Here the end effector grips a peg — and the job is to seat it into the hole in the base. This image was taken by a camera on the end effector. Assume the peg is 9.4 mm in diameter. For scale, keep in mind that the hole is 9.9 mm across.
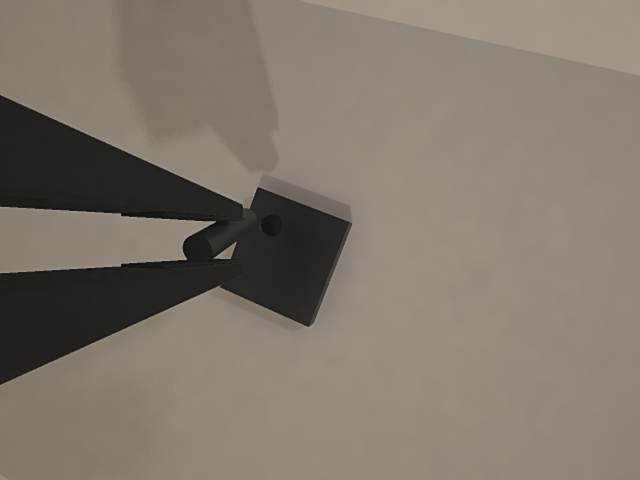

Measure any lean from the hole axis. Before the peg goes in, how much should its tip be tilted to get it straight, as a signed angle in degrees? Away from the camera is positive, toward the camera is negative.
-4°
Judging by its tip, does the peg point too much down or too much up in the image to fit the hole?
up
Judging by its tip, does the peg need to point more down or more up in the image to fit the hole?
down
